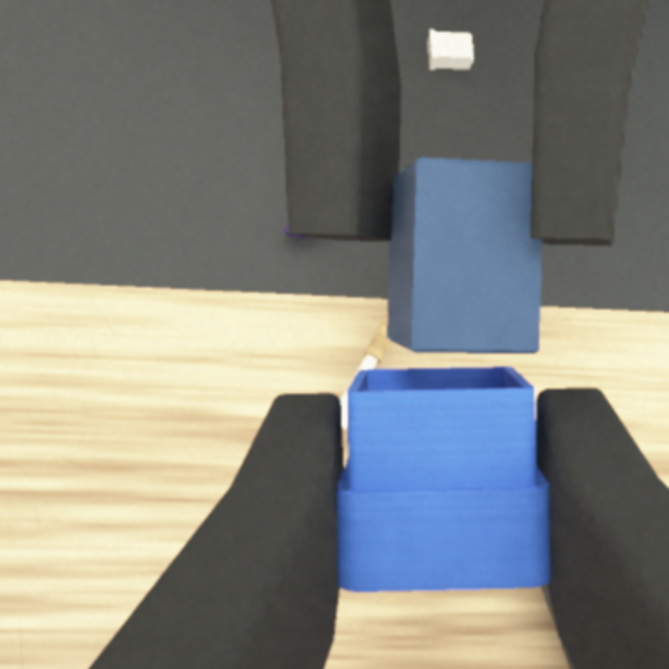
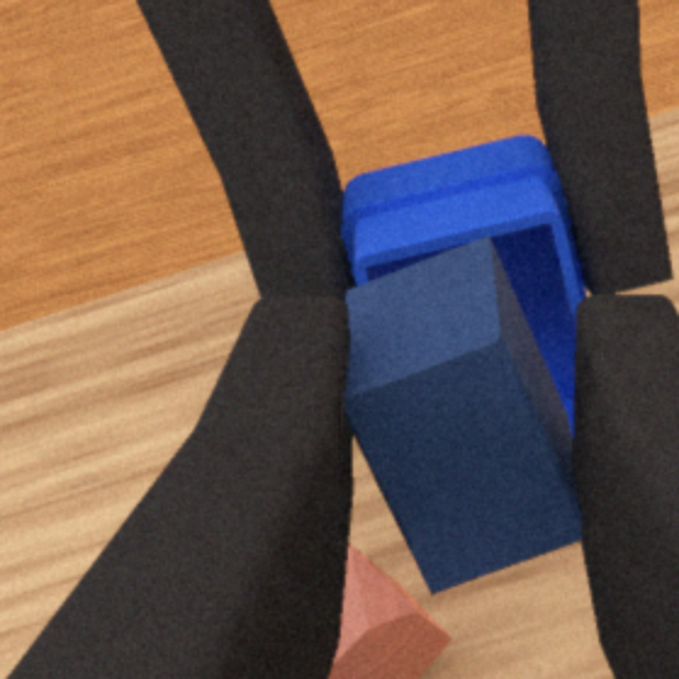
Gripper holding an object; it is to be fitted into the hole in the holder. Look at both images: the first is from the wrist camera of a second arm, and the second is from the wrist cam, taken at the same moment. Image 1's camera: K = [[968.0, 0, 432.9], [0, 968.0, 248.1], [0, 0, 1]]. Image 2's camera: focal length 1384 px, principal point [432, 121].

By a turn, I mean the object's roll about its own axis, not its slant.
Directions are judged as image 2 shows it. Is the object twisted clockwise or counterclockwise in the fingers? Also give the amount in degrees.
23° counterclockwise
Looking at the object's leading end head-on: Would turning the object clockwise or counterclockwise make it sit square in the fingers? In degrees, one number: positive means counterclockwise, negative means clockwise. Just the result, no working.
+23
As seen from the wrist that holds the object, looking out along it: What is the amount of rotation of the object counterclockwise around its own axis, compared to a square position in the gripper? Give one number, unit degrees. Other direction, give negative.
+23
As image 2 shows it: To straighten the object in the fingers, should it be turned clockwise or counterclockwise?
clockwise
